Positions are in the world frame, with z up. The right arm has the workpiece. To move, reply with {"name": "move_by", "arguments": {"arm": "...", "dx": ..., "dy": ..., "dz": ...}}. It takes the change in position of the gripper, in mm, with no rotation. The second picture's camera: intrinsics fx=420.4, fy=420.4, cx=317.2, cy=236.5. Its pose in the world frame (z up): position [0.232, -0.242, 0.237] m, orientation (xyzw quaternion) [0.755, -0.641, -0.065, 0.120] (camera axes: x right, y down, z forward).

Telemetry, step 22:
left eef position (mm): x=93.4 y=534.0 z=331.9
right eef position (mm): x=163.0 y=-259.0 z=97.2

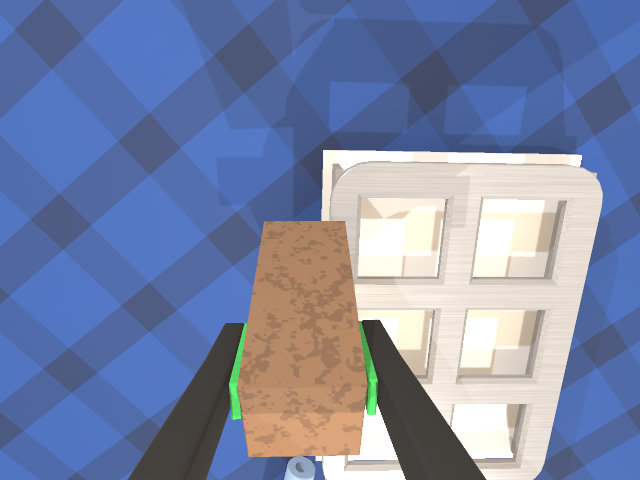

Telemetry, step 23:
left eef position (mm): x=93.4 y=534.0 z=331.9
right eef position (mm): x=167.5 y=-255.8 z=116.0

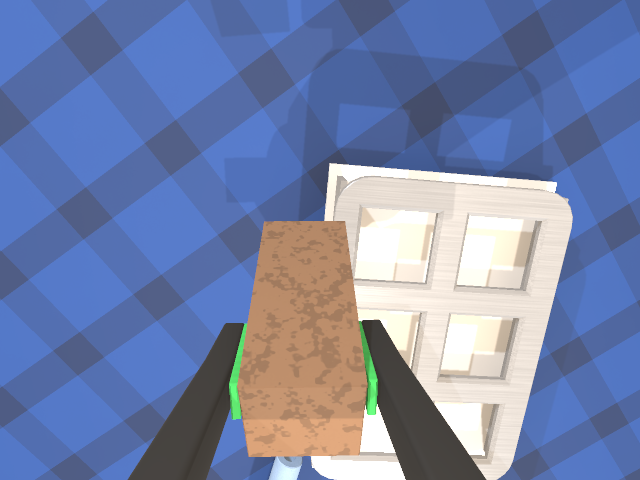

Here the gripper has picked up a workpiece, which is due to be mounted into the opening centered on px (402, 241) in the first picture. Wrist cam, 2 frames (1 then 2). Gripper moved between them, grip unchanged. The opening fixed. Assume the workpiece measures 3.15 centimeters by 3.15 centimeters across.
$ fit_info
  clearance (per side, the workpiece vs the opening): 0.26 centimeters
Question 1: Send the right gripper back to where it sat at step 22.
{"name": "move_by", "arguments": {"arm": "right", "dx": -4.5, "dy": -3.2, "dz": -18.8}}
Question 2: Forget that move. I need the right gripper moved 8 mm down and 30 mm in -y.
{"name": "move_by", "arguments": {"arm": "right", "dx": 0.0, "dy": -30.0, "dz": -8.0}}
